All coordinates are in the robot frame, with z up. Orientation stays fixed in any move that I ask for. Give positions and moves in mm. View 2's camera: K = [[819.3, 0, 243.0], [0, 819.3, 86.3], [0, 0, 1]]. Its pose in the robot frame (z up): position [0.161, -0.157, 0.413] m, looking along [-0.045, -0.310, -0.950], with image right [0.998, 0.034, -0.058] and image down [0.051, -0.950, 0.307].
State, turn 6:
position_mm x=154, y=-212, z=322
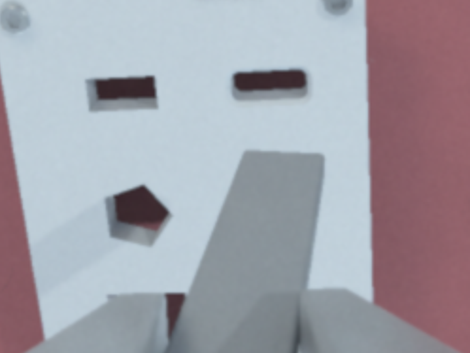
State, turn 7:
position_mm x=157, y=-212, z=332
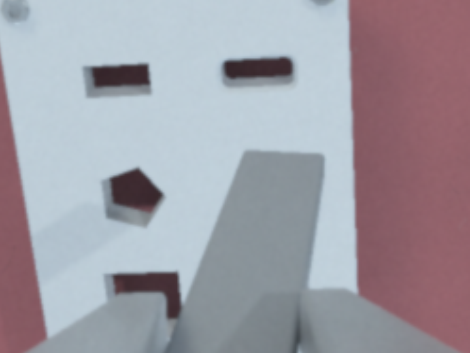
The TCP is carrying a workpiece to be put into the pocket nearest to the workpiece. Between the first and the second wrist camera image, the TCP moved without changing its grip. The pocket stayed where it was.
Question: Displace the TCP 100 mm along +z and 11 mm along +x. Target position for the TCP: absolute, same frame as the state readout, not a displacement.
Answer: x=168, y=-212, z=432
